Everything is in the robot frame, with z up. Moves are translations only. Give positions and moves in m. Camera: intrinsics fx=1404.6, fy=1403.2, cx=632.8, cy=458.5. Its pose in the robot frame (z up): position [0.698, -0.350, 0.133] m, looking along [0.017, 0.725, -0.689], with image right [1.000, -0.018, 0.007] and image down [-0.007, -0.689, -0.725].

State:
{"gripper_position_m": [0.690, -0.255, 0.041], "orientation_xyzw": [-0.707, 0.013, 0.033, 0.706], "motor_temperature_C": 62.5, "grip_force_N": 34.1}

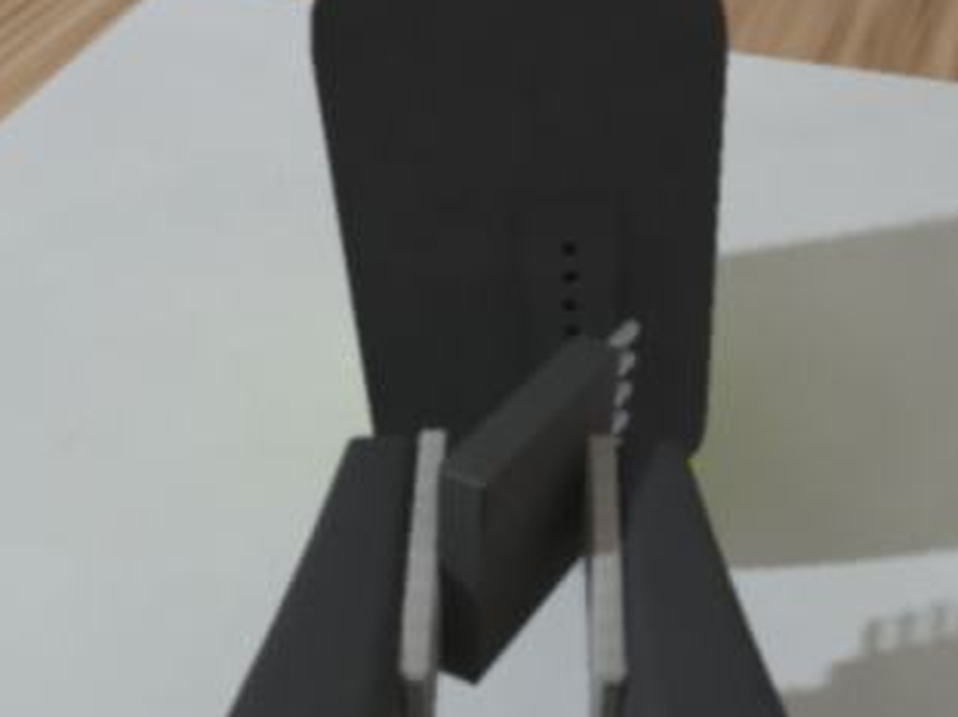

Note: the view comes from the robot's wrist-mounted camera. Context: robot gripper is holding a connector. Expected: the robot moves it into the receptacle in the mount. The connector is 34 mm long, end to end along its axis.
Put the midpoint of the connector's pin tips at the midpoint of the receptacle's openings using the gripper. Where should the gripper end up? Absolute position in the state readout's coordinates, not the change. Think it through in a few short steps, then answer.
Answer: Now at [0.690, -0.255, 0.041]
Move by [-0.005, 0.008, 0.004]
x: 0.690 - 0.005 = 0.685
y: -0.255 + 0.008 = -0.247
z: 0.041 + 0.004 = 0.045
Answer: [0.685, -0.247, 0.045]
